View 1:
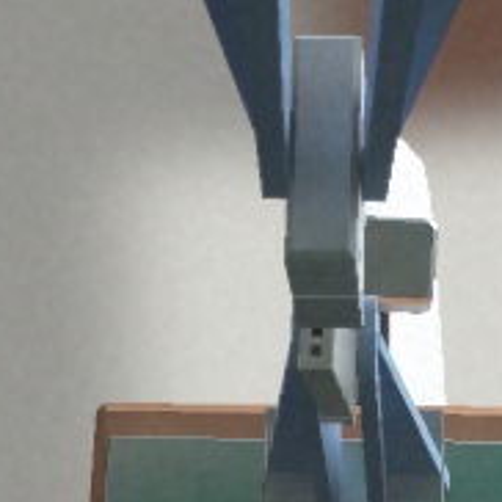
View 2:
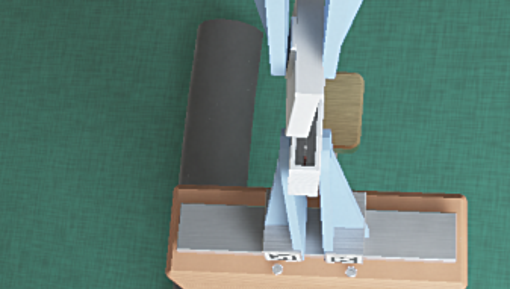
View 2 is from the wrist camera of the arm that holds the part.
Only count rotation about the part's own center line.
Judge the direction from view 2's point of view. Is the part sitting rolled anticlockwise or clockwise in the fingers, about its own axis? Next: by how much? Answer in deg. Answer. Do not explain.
2° anticlockwise
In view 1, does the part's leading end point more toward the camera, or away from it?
Toward
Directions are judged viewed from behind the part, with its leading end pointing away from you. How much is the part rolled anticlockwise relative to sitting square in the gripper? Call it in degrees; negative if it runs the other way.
2
